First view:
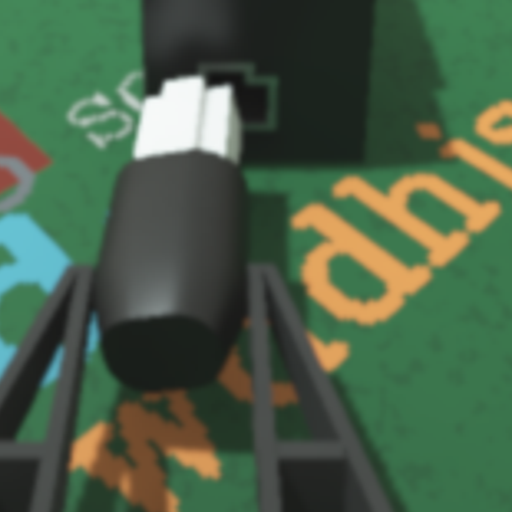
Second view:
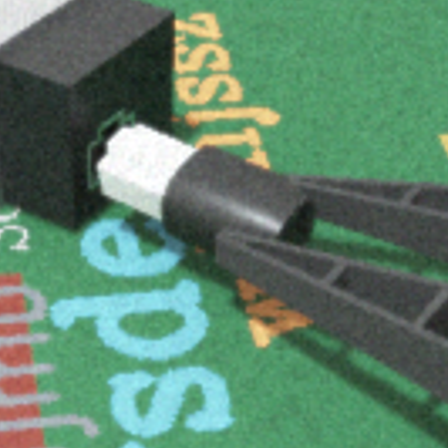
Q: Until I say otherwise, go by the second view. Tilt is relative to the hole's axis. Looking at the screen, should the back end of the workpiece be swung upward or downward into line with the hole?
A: upward

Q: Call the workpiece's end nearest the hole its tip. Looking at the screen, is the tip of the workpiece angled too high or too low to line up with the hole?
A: Too high

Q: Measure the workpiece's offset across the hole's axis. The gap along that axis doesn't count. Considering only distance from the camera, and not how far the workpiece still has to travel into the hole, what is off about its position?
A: It is too close to the camera

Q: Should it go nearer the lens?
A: No

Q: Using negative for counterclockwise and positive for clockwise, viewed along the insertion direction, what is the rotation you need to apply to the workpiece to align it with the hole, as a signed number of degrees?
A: +14°

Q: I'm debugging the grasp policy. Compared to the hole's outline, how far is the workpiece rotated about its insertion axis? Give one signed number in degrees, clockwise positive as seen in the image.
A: -14°

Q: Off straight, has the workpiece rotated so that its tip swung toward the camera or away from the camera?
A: Away from the camera

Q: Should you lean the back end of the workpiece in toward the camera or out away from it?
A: away
